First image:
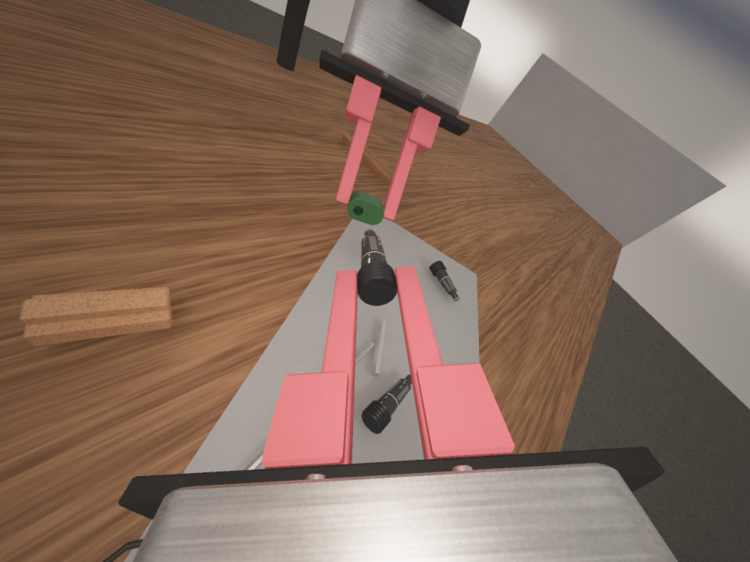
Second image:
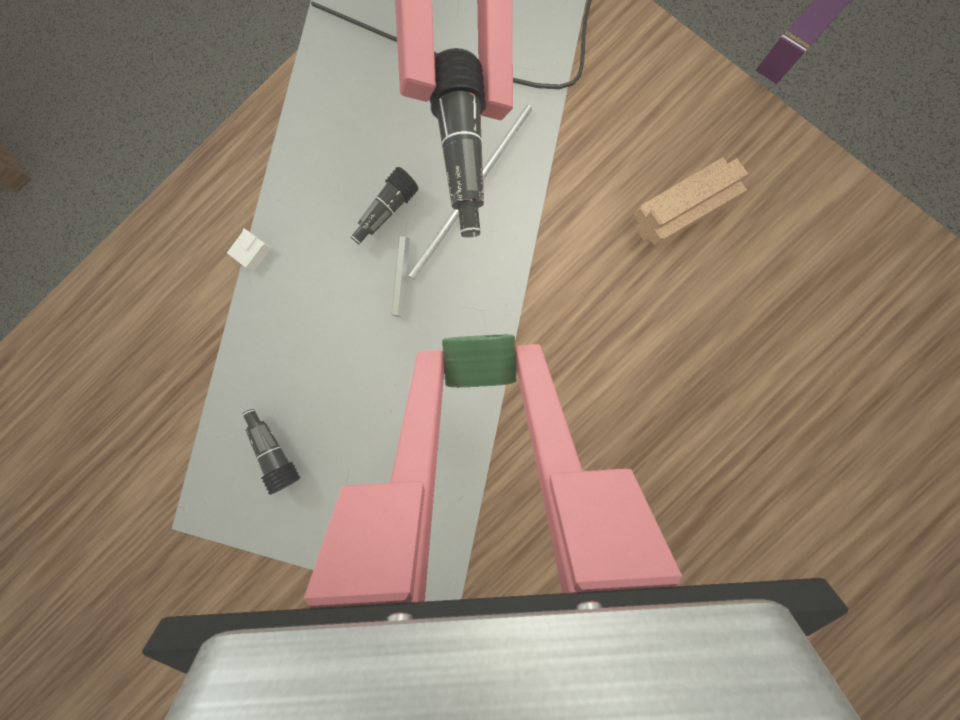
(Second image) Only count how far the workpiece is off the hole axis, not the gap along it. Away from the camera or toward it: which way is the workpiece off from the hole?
toward

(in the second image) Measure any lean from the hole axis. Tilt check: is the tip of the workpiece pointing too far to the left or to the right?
right

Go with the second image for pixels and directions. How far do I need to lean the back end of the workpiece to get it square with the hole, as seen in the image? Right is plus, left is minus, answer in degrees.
2°

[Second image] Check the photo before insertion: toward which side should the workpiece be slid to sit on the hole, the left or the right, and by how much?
The right, 7 mm

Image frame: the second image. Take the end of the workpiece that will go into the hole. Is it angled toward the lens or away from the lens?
Toward the lens

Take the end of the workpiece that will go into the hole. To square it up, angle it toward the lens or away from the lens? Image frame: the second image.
Away from the lens

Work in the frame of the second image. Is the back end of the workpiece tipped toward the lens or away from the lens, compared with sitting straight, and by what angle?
Away from the lens, 2°
